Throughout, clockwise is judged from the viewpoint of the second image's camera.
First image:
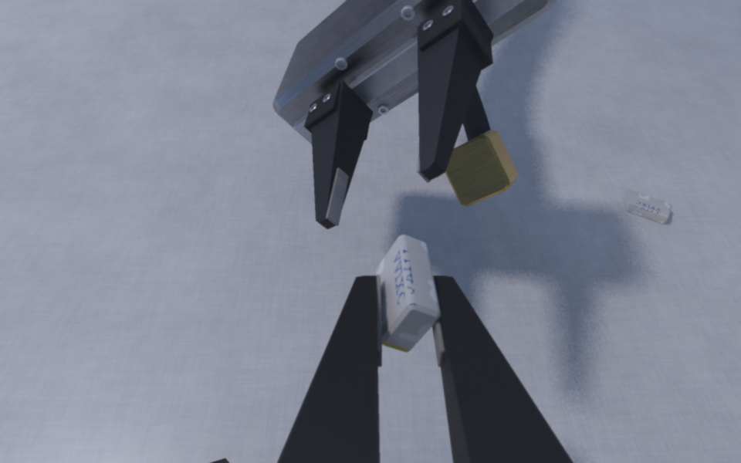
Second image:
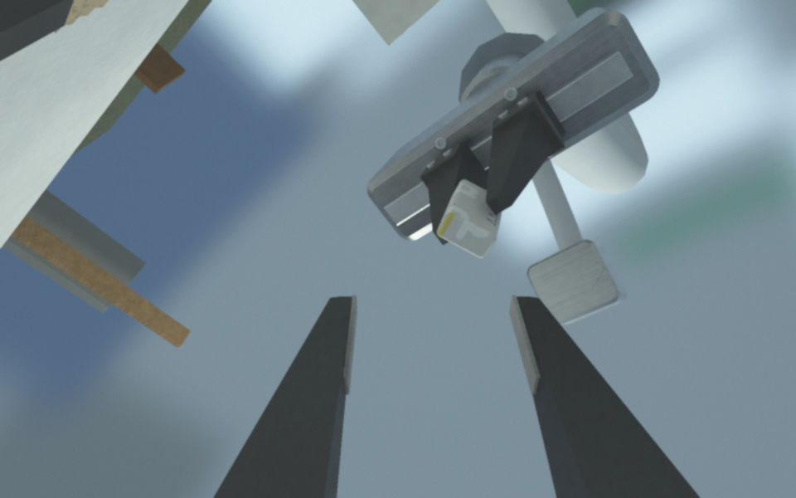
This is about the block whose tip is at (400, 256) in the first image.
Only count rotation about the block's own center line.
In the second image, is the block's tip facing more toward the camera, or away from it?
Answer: Toward

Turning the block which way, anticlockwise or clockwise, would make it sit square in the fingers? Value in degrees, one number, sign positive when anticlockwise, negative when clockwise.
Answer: -27
